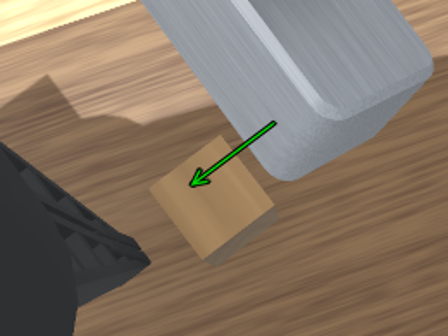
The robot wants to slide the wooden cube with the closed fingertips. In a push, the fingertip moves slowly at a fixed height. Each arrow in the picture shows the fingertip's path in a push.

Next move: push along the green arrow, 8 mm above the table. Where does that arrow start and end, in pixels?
From [273, 123] to [192, 184]

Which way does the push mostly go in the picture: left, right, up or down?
left

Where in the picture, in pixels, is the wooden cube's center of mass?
[218, 205]

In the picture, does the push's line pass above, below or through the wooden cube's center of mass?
Above it

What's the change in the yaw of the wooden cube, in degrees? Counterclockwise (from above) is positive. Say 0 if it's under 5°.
33
